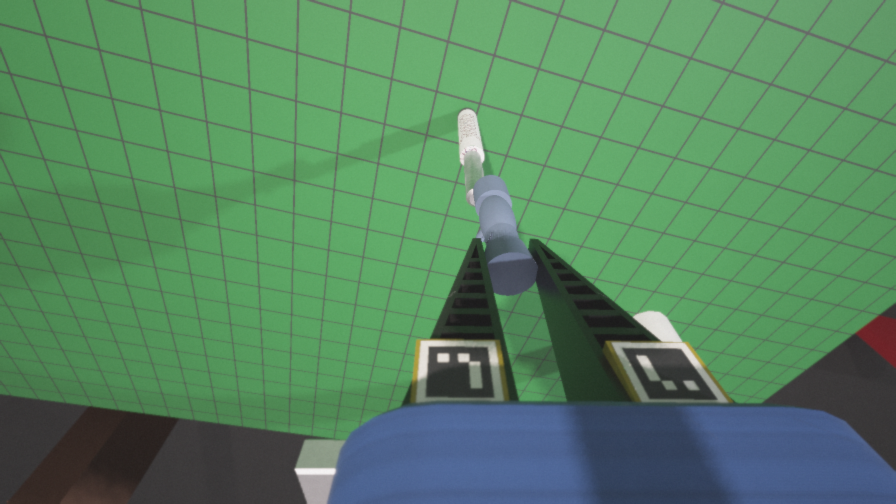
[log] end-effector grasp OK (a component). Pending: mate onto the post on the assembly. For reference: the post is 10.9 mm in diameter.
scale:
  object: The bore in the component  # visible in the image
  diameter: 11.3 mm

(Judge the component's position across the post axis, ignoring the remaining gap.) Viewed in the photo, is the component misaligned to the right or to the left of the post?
Right
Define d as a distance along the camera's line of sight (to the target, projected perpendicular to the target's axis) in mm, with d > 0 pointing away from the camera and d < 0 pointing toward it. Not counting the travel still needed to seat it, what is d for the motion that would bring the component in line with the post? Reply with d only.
6
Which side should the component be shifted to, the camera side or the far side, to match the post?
The far side, 6 mm.
